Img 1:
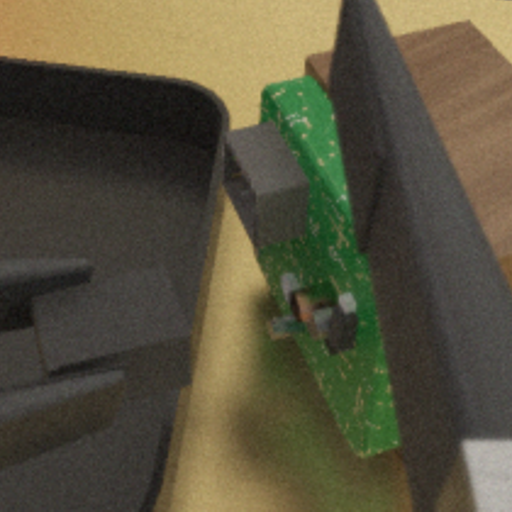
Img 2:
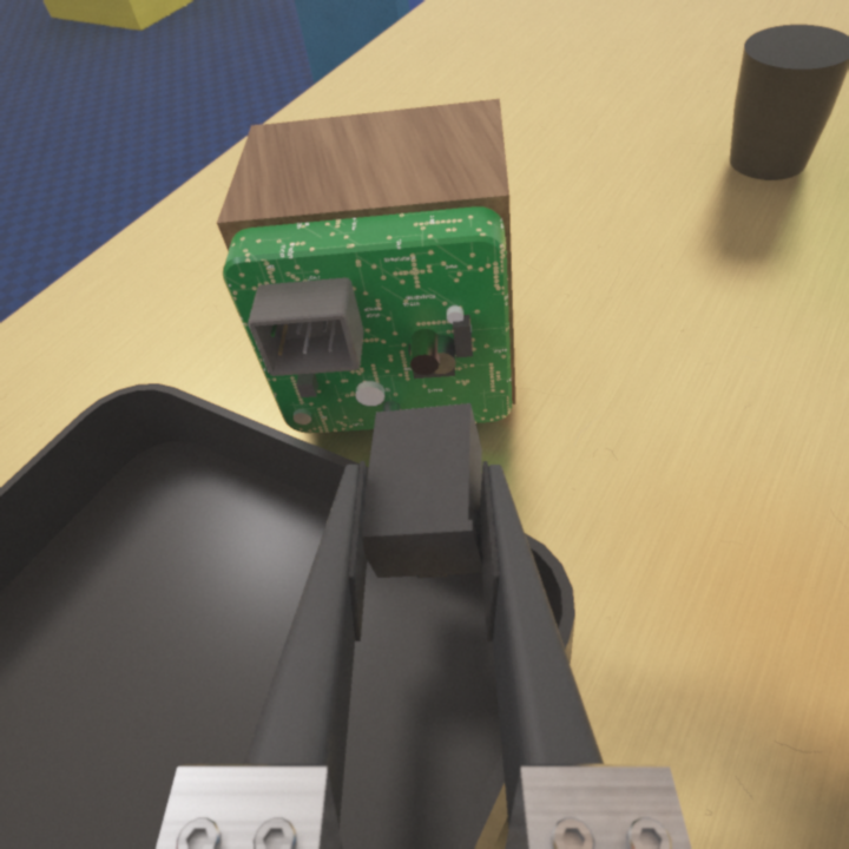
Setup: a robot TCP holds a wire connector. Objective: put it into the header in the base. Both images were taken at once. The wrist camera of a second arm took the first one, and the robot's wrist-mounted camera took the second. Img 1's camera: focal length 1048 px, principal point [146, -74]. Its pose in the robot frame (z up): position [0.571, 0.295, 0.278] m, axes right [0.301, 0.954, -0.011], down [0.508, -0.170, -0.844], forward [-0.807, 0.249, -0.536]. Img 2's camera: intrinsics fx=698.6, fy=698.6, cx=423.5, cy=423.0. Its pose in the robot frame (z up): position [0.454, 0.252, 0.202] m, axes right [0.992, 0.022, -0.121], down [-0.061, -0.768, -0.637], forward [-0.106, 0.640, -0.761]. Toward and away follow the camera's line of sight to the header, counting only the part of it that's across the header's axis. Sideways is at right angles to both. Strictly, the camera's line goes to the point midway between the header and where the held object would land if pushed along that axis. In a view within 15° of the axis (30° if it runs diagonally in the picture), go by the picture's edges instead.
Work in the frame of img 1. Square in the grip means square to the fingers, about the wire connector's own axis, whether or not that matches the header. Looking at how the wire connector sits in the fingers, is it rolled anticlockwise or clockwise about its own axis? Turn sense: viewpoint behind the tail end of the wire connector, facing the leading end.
anticlockwise
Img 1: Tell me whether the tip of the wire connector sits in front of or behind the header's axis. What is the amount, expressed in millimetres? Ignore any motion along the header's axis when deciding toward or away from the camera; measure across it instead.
16.1 mm in front
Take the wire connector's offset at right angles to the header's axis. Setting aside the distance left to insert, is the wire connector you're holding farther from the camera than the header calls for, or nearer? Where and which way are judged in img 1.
Nearer
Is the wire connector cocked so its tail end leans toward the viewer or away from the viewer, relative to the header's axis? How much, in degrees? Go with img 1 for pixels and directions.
1° away
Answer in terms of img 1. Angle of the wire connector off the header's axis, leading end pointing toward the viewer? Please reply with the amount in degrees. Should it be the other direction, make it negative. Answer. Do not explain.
1
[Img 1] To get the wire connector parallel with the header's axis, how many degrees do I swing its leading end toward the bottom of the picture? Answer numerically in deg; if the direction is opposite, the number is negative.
-2
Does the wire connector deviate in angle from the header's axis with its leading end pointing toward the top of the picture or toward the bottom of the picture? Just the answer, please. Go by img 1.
down
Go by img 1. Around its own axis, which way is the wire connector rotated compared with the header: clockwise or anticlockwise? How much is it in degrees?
5° anticlockwise
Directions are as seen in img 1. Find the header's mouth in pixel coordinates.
[238, 189]
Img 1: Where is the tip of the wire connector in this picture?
[178, 323]
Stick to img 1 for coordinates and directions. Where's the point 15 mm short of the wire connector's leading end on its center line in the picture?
[107, 340]
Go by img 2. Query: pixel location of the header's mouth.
[305, 347]
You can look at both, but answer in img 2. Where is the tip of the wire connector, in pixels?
[430, 430]
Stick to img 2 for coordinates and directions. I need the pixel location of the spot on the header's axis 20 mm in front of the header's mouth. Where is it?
[292, 414]
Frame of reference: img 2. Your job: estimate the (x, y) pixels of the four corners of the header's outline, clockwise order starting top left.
[254, 326], [340, 319], [353, 367], [273, 372]
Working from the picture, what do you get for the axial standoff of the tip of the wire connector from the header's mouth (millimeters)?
24.8
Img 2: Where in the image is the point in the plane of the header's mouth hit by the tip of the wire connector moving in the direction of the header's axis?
[432, 345]
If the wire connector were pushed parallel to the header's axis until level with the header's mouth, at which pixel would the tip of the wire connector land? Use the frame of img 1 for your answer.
[288, 292]
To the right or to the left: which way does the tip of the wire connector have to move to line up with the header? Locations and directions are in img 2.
left
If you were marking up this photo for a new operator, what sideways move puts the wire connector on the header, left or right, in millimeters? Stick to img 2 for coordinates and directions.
Left, 28.4 mm
